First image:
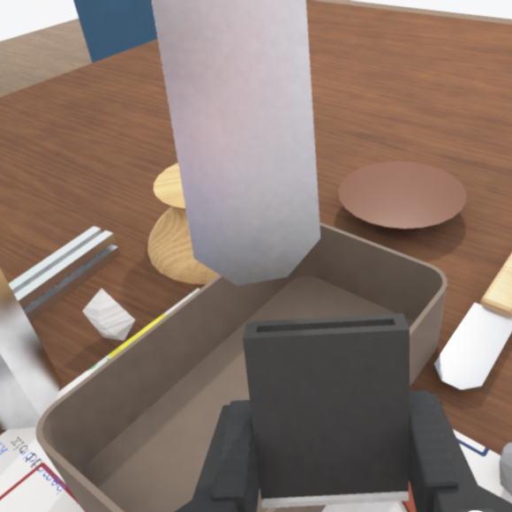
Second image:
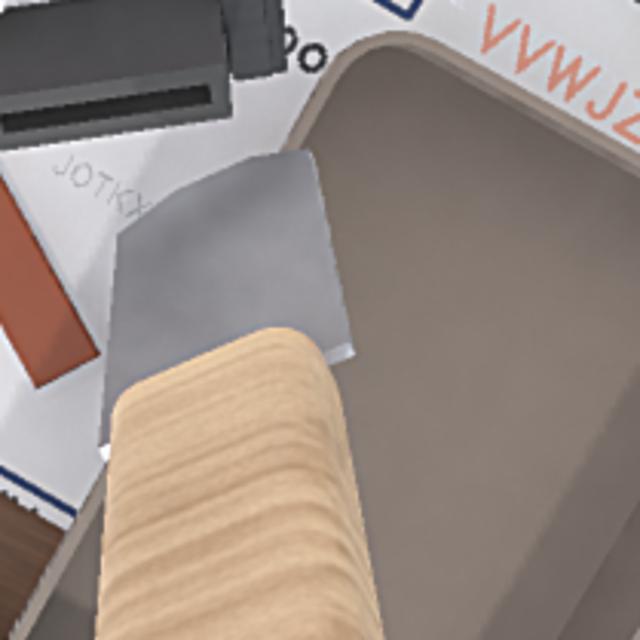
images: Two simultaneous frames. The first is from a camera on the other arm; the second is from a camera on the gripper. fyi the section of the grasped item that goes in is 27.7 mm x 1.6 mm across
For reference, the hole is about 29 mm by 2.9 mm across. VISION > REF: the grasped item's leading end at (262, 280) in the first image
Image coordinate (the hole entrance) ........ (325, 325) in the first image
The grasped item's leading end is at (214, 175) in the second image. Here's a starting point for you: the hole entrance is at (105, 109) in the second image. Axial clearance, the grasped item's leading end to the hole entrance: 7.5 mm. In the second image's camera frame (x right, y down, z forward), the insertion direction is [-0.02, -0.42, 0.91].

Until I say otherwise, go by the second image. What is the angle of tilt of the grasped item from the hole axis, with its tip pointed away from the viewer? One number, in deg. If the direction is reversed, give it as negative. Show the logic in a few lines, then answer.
If it were straight, the grasped item would be seen about 23° from end-on
It's seen about 20° from end-on
Its rear end leans 23 - 20 = 3° toward the viewer, so its tip points away from the viewer
Answer: 3
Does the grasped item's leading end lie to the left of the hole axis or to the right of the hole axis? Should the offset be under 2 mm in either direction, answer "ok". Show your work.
Tip at (214, 175), hole at (105, 109)
Gap along the axis ≈ 7.5 mm
Pushed straight in, it lands at (213, 154)
Its miss has a component of 108.4 px to the right
Scale that way ≈ 7.29 px/mm
Offset = 108.4 / 7.29 = 14.9 mm
Answer: right
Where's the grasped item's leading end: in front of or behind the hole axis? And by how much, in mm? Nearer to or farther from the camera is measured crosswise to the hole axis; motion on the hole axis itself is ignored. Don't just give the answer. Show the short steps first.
The second image: tip at (214, 175), hole at (105, 109)
The first image: tip at (262, 280), hole at (325, 325)
Let g be the gap along the axis, d the offset away from the second image's camera, and s the offset to the right in the second image
s ≈ 14.9 mm
In the second image it looks 7.4 mm out along the axis: 0.36 g + 0.93 d - 0.08 s = 7.4
In the first image it looks 10.6 mm out along the axis: 0.9 g + 0.43 d + 0.08 s = 10.6
Solving: g = 7.4 mm, d = 6.4 mm
Answer: behind, 6.4 mm
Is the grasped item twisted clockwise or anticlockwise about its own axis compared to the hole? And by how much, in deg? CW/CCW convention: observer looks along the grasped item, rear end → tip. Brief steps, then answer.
Across its tip, its midline runs from (176, 192) to (252, 158)
Matched to the hole, that would run from (172, 182) to (255, 169)
So it's rolled about 16° anticlockwise
Answer: anticlockwise, 16 degrees
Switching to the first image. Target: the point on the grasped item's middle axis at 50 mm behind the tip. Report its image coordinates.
(235, 35)
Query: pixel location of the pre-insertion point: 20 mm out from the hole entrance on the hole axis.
(320, 234)
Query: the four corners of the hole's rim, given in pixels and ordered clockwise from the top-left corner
(257, 326), (393, 318), (395, 324), (256, 332)
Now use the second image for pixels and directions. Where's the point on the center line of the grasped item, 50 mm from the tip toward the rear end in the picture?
(222, 330)
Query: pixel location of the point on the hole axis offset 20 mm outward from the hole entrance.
(100, 165)
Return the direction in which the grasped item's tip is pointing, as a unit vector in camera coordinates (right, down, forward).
[-0.02, -0.37, 0.93]
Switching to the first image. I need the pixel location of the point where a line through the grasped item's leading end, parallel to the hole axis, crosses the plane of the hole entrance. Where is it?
(265, 311)
